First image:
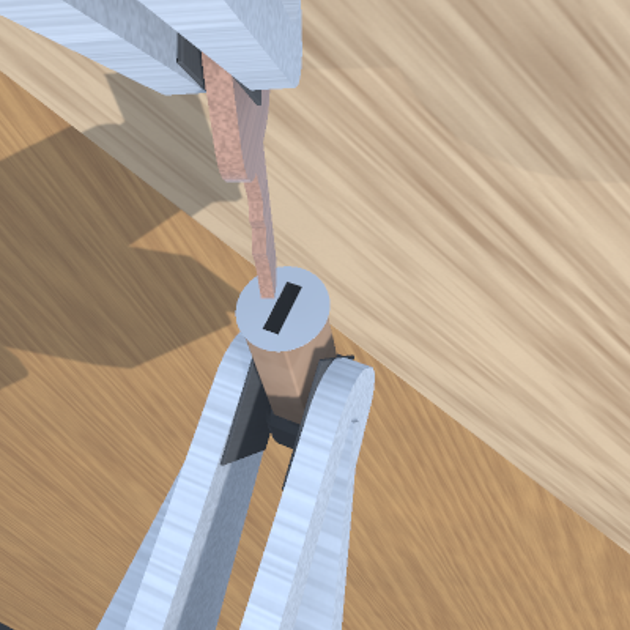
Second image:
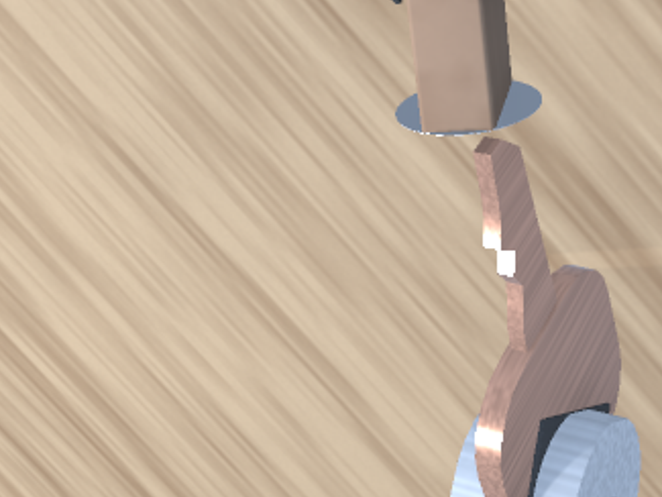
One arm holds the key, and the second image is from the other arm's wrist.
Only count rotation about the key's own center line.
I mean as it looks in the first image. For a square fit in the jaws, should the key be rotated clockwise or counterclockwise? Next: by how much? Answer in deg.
0°
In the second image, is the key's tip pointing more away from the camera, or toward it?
toward
